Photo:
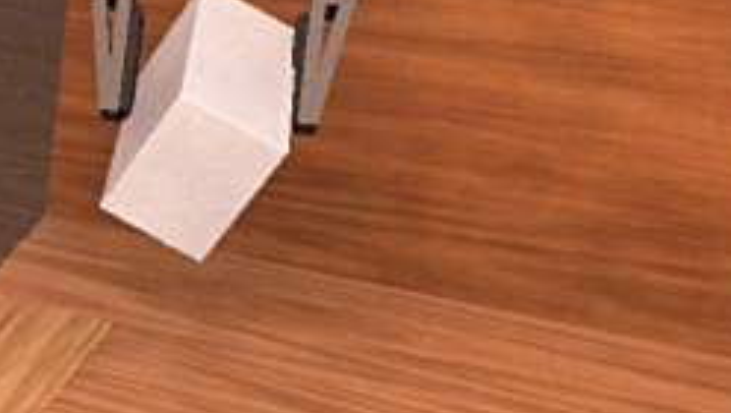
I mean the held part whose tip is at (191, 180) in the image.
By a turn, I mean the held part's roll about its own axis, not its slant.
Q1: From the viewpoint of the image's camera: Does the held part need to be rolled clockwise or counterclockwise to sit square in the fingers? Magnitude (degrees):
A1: Counterclockwise, 28°
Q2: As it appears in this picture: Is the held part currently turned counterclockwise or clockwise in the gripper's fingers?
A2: Clockwise
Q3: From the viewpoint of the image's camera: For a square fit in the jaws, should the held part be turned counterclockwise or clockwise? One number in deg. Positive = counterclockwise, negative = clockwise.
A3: 28
